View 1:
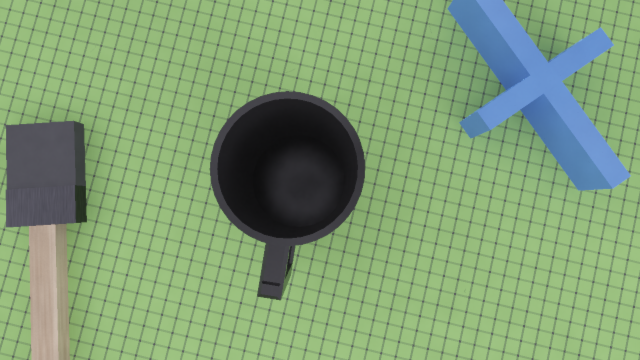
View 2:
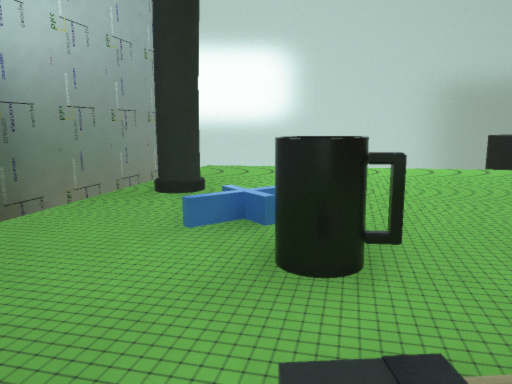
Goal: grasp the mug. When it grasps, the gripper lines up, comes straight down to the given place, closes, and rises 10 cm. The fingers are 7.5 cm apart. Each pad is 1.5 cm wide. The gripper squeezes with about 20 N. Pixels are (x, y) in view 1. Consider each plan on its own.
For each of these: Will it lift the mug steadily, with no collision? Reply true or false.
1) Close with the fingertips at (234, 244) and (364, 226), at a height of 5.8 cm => true
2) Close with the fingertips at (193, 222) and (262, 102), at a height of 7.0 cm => false
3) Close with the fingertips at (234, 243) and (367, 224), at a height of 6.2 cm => true
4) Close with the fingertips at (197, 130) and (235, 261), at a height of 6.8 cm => false
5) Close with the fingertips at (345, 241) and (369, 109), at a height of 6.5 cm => false
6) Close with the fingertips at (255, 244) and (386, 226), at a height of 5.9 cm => true
